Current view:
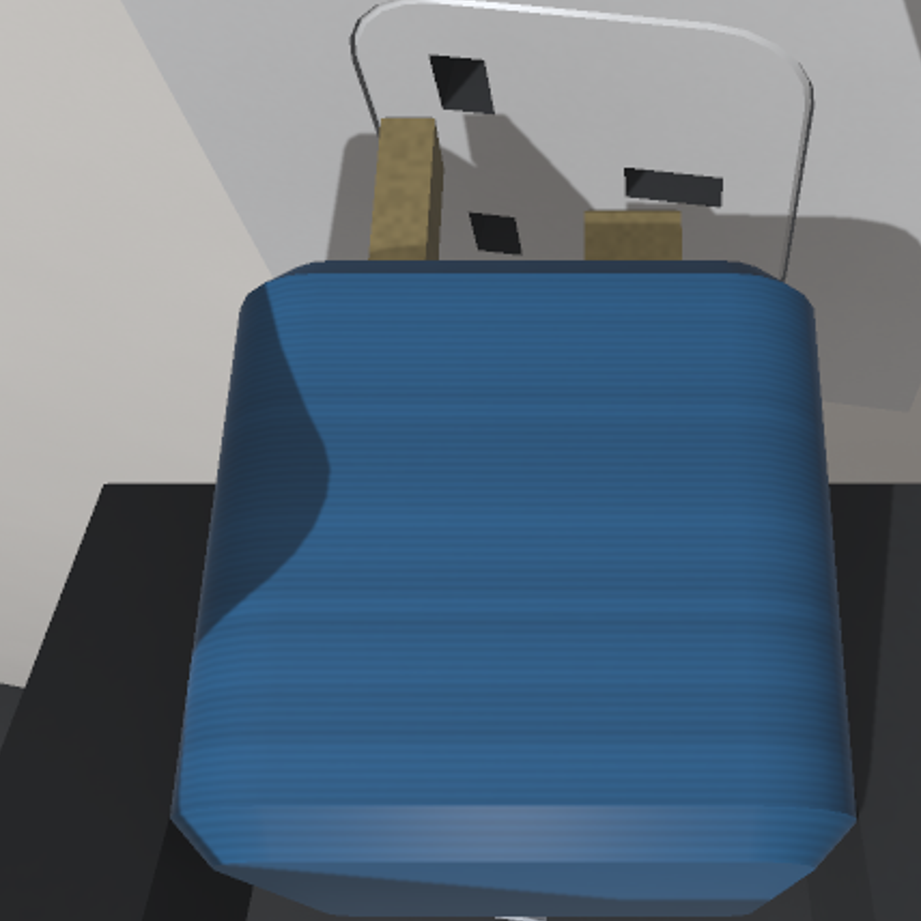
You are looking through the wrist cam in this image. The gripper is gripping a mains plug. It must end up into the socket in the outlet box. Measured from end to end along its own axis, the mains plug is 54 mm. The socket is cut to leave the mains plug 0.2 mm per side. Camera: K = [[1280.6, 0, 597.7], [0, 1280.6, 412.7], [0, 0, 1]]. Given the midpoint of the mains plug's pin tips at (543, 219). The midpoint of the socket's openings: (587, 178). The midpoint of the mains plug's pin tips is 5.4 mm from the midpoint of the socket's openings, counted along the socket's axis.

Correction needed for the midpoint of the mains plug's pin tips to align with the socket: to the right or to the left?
Right
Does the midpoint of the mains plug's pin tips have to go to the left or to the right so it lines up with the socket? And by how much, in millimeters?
Right, 3.0 mm
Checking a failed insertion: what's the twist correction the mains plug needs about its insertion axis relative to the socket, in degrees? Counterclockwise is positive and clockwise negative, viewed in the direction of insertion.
2.7°
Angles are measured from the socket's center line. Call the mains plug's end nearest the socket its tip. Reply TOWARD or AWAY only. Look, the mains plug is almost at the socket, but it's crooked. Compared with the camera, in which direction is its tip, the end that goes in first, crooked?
AWAY
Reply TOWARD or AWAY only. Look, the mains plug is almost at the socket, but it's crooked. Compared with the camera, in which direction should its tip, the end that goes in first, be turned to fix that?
TOWARD
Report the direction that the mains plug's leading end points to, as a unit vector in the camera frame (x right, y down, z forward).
[0.00, -0.90, 0.43]
